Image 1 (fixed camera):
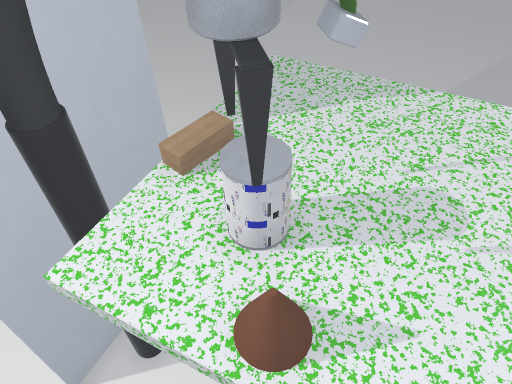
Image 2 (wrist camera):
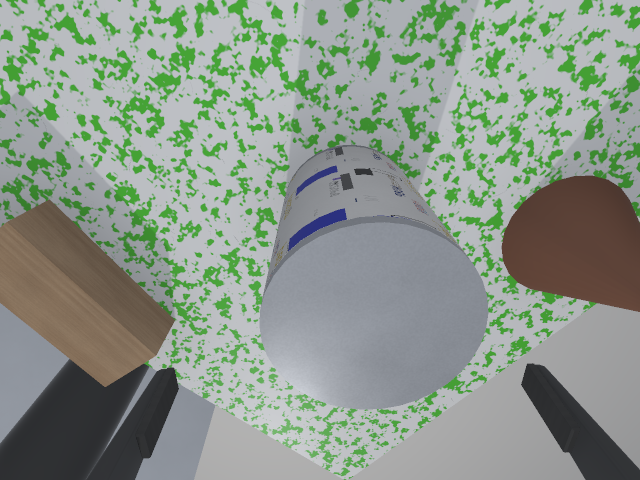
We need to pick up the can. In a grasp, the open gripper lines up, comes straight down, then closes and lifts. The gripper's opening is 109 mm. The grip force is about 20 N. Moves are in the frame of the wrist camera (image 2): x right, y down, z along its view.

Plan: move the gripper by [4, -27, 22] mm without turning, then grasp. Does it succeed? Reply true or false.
true

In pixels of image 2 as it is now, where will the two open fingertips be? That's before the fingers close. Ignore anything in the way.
[210, 282] and [503, 279]

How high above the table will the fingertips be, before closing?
88 mm
